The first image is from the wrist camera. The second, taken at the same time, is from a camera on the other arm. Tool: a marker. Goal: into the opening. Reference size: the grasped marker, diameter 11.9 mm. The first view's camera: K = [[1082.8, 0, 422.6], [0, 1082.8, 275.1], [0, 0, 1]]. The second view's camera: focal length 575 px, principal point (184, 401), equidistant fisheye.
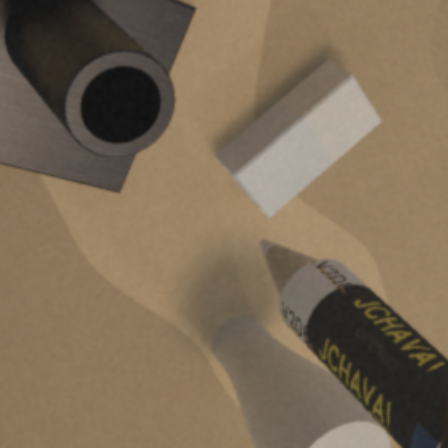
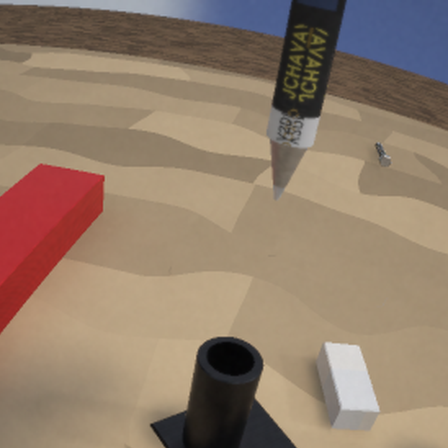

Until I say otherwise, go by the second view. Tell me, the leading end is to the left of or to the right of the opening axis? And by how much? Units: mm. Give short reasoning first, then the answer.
Leading end at (276, 199), opening at (230, 358)
Gap along the axis ≈ 56.5 mm
Pushed straight in, it lands at (238, 355)
Its miss has a component of 7.0 px to the right
Scale that way ≈ 3.14 px/mm
Offset = 7.0 / 3.14 = 2.2 mm
Answer: right, 2.2 mm

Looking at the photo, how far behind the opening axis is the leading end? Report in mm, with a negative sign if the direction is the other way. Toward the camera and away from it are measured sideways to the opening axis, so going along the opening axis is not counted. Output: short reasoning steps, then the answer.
The second view: leading end at (276, 199), opening at (230, 358)
The first view: leading end at (263, 242), opening at (121, 105)
Let g be the gap along the axis, d the offset away from the second view's camera, and s the offset to the right in the second view
s ≈ 2.2 mm
In the second view it looks 43.1 mm out along the axis: 0.74 g + 0.67 d - 0.01 s = 43.1
In the first view it looks 1.4 mm across the axis (right is positive): 0.96 d - 0.27 s = 1.4
Solving: g = 56.4 mm, d = 2.1 mm
Answer: 2.1

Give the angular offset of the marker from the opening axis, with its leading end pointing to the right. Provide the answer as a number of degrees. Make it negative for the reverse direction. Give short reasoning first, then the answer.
Leading end at (276, 199)
30 mm back along its center line: (300, 91)
If it were straight, that would be at (301, 92)
The difference has a component of 1.2 px to the left
At about 4.28 px/mm, that's 1.2 / 4.28 = 0.3 mm
Its rear end leans asin(0.3 / 30) = 1° that way, so its leading end points to the right
Answer: 1

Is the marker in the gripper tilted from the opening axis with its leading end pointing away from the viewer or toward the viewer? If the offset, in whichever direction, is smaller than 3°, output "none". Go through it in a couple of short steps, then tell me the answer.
If it were straight, the marker would be seen about 64° from end-on
It's seen about 65° from end-on
Its rear end leans 65 - 64 = 1° away from the viewer, so its leading end points toward the viewer
Answer: none

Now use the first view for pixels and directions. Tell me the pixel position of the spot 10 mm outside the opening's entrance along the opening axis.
(139, 125)

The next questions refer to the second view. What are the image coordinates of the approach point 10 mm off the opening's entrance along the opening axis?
(236, 334)

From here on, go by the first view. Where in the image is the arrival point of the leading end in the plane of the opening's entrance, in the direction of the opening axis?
(135, 110)

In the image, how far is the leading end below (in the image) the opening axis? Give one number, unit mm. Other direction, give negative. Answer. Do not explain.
1.6
